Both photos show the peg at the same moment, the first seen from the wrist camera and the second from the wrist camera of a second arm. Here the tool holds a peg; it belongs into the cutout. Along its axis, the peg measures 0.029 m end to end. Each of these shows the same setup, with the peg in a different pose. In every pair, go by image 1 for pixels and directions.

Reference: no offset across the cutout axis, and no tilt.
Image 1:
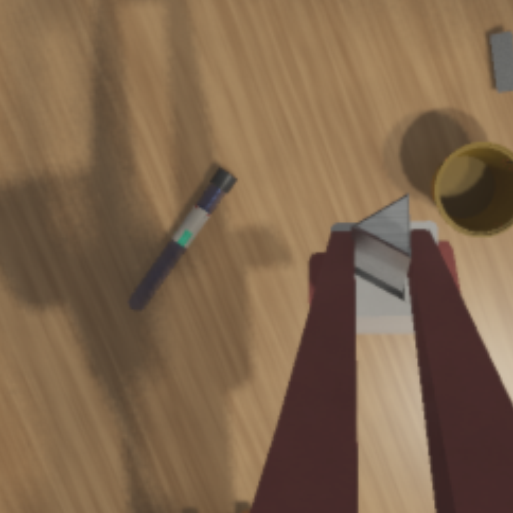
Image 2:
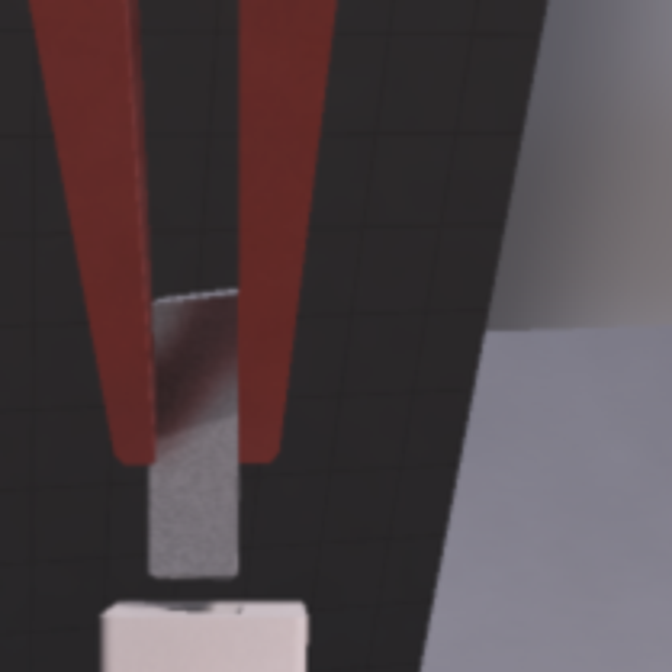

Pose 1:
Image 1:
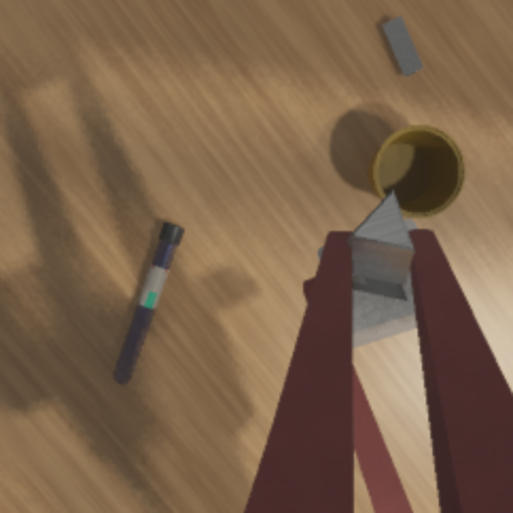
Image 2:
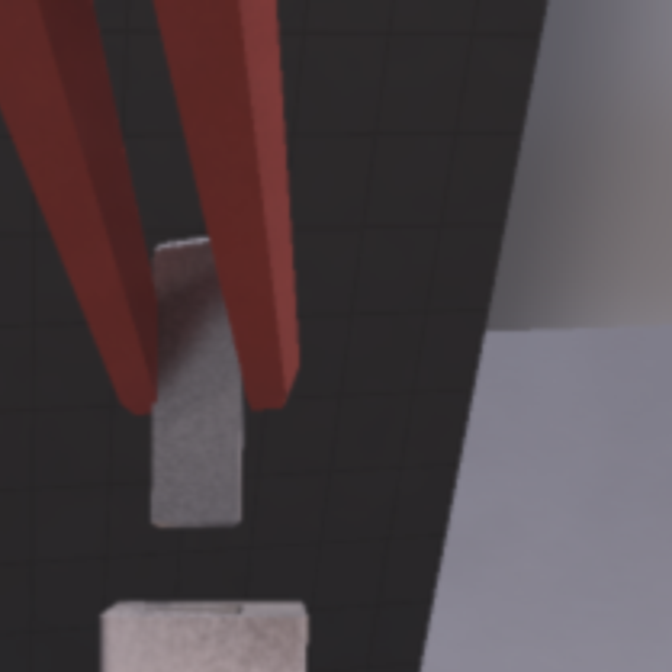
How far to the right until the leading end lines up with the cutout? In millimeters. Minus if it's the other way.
-0.1
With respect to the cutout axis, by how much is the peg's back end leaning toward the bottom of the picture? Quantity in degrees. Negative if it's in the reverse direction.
0
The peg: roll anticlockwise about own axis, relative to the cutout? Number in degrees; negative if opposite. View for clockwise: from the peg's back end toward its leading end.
0
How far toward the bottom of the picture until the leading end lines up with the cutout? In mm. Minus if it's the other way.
0.4

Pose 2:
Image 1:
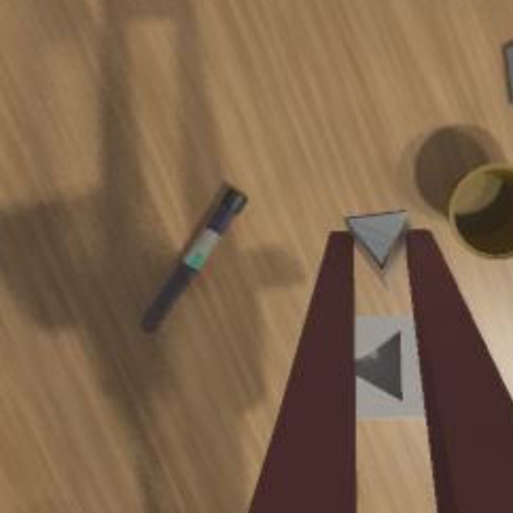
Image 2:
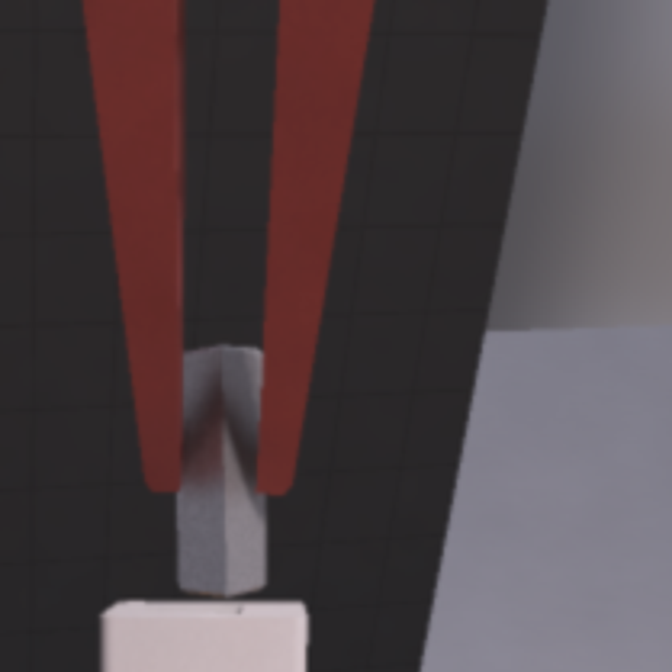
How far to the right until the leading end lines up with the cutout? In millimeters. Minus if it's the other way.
-1.3
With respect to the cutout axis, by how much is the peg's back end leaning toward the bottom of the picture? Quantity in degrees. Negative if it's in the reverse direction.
2
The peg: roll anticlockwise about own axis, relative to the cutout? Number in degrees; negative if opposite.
-25
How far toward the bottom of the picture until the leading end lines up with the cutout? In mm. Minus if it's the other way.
20.3
